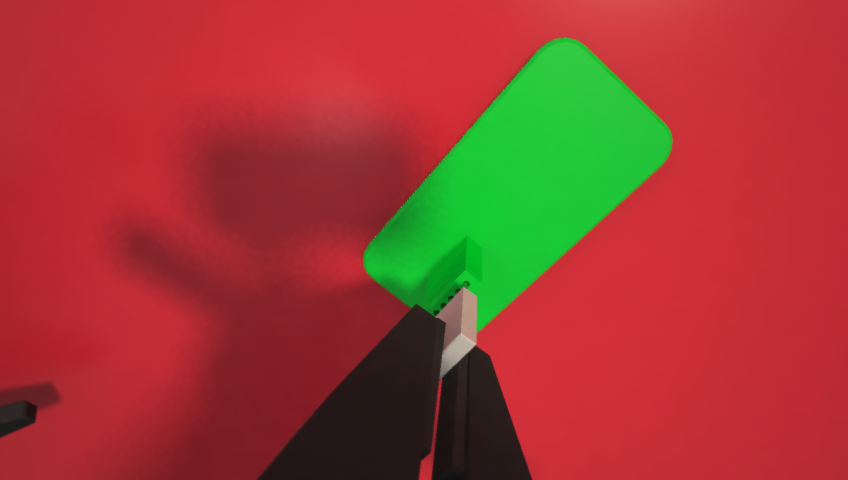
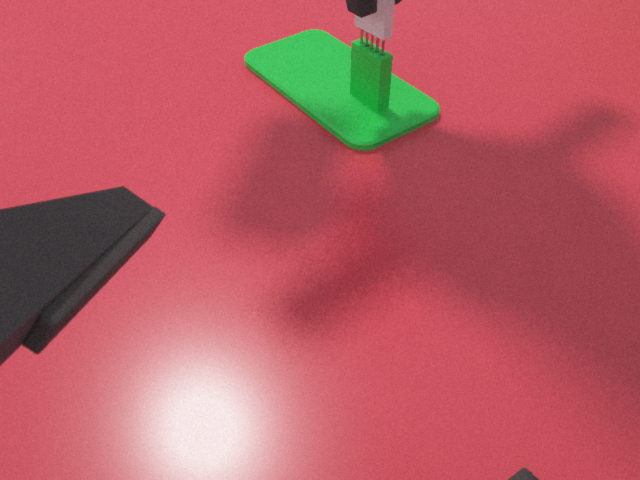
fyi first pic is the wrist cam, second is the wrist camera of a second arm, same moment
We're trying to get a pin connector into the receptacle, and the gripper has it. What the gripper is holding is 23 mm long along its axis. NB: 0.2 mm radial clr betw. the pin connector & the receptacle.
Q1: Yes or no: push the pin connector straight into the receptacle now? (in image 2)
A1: No. Turn the pin connector 2.7° clockwise, as seen from its tail end. Then slide it straight in.
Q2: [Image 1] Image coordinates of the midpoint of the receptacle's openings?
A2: (451, 299)
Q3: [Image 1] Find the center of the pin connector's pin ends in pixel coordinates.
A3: (451, 299)
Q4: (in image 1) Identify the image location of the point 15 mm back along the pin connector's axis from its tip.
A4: (447, 337)
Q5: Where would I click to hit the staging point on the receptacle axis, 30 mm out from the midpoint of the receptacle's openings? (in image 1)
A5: (441, 389)
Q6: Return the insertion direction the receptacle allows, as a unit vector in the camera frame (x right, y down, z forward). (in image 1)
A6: [0.10, -0.39, 0.91]
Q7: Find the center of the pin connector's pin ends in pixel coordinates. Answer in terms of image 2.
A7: (371, 47)
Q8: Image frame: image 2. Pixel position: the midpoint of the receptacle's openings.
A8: (371, 48)
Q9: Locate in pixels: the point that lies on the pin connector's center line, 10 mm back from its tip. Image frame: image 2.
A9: (373, 18)
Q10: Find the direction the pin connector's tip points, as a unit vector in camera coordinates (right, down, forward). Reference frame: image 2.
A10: [0.01, 0.70, 0.72]
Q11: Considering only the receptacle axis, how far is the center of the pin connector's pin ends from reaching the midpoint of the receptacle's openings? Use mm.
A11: 0 mm
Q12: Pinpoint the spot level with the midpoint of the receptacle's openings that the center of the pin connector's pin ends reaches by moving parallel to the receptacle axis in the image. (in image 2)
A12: (371, 48)
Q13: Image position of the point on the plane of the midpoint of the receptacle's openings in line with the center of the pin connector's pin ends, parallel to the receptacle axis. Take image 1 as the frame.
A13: (451, 298)
